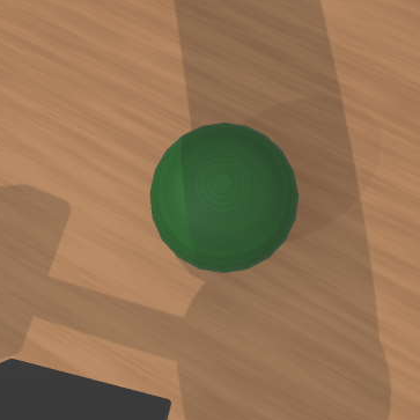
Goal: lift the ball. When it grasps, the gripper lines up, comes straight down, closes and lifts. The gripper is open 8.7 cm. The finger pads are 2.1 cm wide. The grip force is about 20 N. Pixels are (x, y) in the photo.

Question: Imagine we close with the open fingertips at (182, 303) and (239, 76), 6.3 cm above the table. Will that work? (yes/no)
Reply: no
